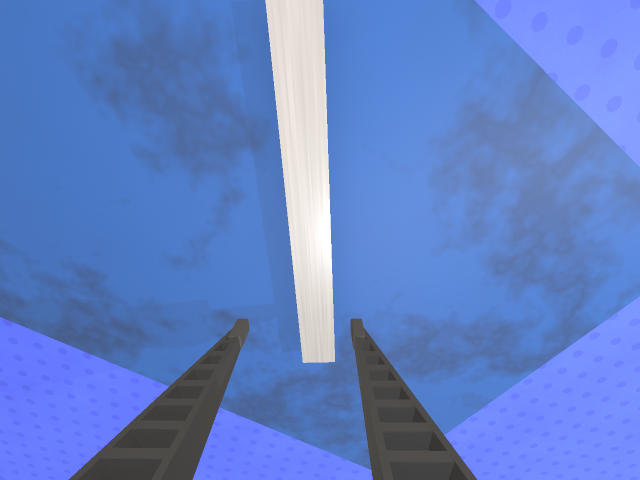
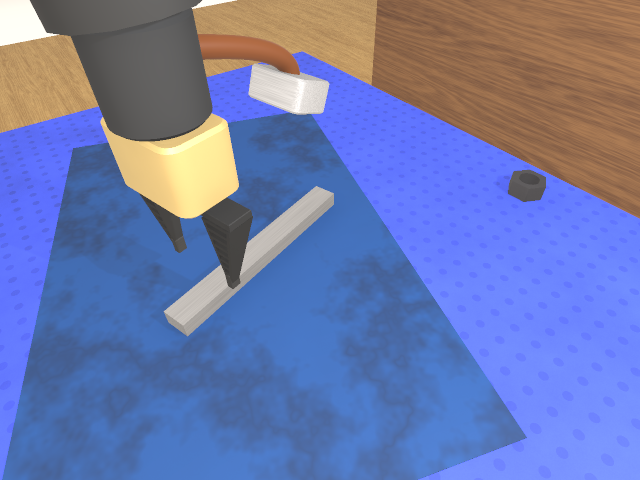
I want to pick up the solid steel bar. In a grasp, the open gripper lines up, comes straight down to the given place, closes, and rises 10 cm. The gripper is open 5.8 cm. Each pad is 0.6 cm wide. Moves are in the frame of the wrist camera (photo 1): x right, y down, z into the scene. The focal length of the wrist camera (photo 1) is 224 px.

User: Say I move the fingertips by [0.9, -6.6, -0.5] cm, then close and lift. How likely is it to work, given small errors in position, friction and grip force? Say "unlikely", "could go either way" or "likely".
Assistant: likely

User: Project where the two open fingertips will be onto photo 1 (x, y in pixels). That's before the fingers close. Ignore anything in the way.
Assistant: [262, 207] and [367, 206]

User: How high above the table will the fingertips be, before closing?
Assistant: 0.8 cm

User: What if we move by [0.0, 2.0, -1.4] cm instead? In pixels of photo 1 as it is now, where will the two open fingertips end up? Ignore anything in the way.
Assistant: [240, 372] and [354, 373]

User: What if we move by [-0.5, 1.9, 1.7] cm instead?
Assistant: [249, 343] and [339, 343]

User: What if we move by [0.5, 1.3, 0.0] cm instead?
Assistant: [257, 346] and [359, 346]

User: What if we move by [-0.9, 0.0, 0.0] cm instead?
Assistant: [232, 324] and [333, 323]

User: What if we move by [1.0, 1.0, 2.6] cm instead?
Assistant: [275, 323] and [359, 323]

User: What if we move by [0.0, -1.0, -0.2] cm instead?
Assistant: [248, 307] and [350, 306]
